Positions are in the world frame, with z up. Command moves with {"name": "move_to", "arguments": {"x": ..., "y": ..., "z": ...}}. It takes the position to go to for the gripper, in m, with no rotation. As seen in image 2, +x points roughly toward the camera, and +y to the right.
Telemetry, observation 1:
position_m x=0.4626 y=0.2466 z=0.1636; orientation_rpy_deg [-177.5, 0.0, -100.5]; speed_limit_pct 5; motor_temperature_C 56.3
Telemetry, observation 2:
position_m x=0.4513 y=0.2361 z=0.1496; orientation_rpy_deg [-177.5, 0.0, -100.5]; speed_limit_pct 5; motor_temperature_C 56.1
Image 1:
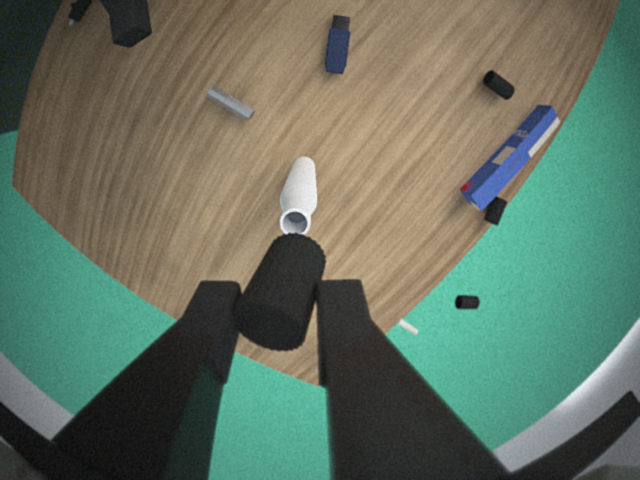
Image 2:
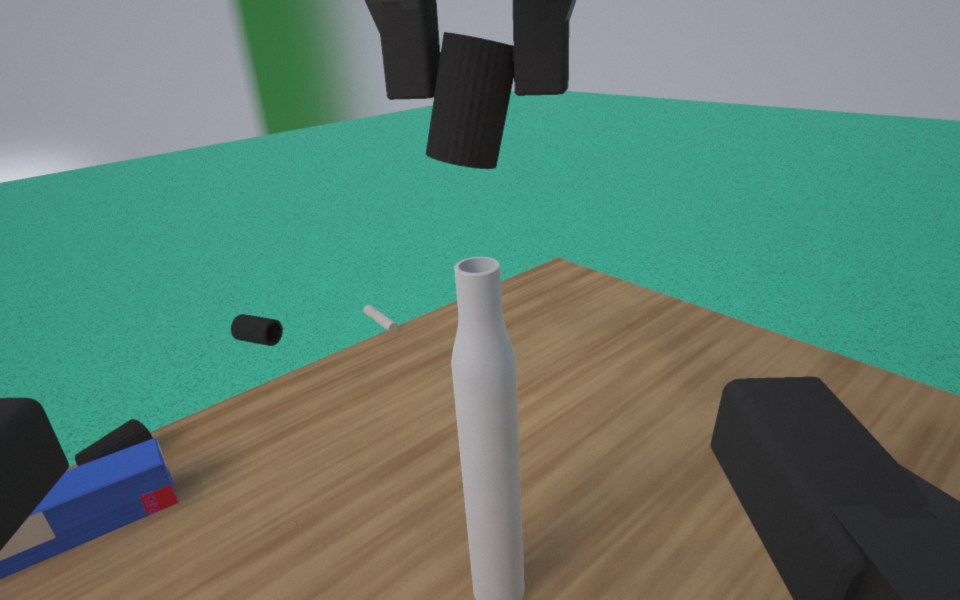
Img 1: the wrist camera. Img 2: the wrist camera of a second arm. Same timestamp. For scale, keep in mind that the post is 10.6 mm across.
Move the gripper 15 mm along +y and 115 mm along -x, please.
{"name": "move_to", "arguments": {"x": 0.3363, "y": 0.2511, "z": 0.1496}}
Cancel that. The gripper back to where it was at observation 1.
{"name": "move_to", "arguments": {"x": 0.4626, "y": 0.2466, "z": 0.1636}}
